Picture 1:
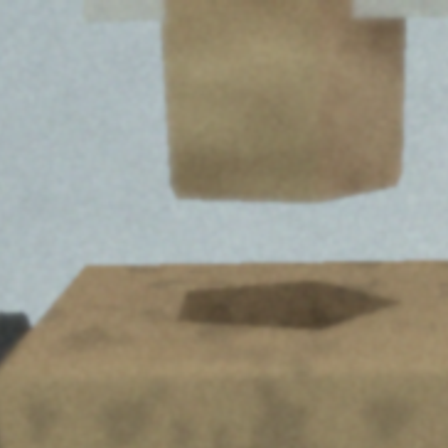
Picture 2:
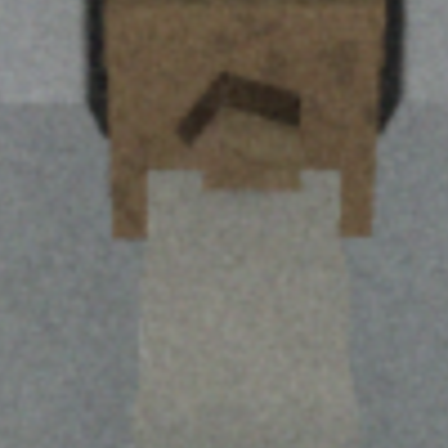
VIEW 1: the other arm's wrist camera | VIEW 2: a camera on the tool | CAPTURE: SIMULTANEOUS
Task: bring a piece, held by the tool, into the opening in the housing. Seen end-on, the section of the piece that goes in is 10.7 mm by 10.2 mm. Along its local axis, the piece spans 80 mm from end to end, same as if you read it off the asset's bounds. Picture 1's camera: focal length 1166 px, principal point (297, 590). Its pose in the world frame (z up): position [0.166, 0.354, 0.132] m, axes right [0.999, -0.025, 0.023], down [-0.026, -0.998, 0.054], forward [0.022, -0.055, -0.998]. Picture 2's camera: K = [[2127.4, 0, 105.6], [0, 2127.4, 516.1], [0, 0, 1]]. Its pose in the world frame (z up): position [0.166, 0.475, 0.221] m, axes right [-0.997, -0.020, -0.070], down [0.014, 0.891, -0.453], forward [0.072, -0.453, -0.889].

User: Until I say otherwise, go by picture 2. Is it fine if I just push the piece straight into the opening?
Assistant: Yes. It's lined up and straight, so slide it straight in.
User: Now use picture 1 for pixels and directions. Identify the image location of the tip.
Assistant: (278, 188)
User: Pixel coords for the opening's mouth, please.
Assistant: (280, 303)
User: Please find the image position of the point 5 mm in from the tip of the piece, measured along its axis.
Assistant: (275, 68)
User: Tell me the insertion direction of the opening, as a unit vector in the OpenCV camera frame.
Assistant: [0.01, 0.90, 0.44]
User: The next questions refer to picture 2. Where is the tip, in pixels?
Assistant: (243, 161)
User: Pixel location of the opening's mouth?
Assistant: (242, 129)
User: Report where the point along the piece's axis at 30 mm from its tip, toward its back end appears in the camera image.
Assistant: (244, 378)
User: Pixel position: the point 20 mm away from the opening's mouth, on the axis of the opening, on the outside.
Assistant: (243, 261)
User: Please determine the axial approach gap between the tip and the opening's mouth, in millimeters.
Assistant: 5.2 mm
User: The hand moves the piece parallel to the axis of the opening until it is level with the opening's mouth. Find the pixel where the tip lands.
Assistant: (242, 129)
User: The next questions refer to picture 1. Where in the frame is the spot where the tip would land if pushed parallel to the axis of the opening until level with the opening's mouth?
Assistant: (280, 303)
